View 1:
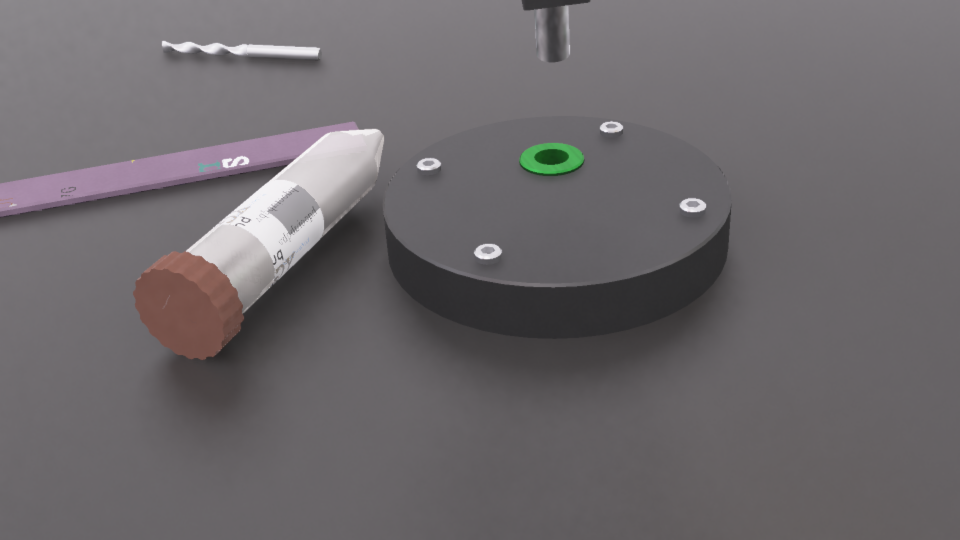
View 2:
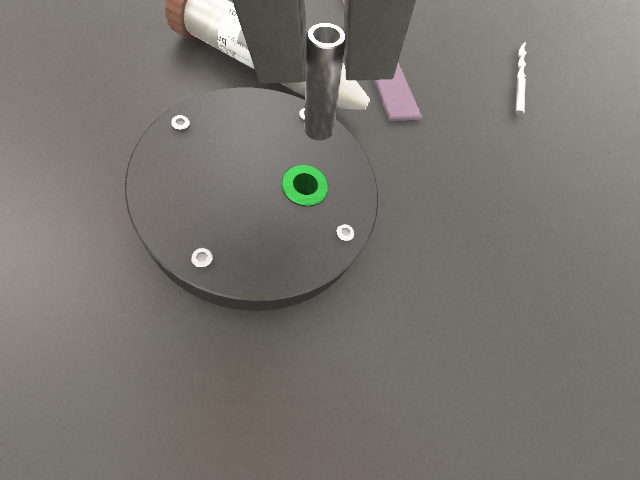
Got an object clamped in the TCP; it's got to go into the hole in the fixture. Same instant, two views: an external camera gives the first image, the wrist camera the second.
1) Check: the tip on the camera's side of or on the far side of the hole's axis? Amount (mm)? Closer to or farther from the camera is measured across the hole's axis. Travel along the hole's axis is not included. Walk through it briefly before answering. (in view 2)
View 2: tip at (318, 129), hole at (305, 183)
View 1: tip at (553, 53), hole at (551, 156)
Let g be the gap along the axis, d the offset away from view 2's camera, and s the offset to the right in view 2
s ≈ -0.8 mm
In view 2 it looks 14.4 mm out along the axis: 0.57 g + 0.82 d + 0.01 s = 14.4
In view 1 it looks 23.6 mm out along the axis: 0.89 g + 0.06 d + 0.45 s = 23.6
Solving: g = 27.0 mm, d = -1.2 mm
=> Camera's side, 1.2 mm

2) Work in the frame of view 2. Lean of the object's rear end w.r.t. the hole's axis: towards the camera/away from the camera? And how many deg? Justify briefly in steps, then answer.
Tip at (318, 129)
20 mm back along its center line: (324, 58)
If it were straight, that would be at (338, 62)
The difference has a component of 0.1 px away from the camera
At about 3.25 px/mm, that's 0.1 / 3.25 = 0.0 mm
Its rear end leans asin(0.0 / 20) = 0° that way
=> 0°

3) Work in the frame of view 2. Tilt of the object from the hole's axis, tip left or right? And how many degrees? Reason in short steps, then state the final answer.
Tip at (318, 129)
20 mm back along its center line: (324, 58)
If it were straight, that would be at (338, 62)
The difference has a component of 14.1 px left
At about 4.86 px/mm, that's 14.1 / 4.86 = 2.9 mm
Its rear end leans asin(2.9 / 20) = 8° that way, so its tip points right
=> Right, 8°
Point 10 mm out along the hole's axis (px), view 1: (550, 119)
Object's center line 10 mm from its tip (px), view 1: (551, 14)
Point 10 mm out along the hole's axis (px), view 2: (311, 165)
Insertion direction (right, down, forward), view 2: [-0.20, 0.40, 0.89]
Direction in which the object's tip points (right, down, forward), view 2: [-0.06, 0.44, 0.90]
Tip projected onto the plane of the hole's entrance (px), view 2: (302, 185)
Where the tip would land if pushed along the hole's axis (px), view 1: (555, 158)

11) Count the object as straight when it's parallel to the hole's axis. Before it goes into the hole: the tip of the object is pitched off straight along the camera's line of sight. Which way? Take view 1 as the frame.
Away from the lens

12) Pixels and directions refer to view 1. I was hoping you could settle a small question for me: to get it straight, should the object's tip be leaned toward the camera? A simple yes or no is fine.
Yes
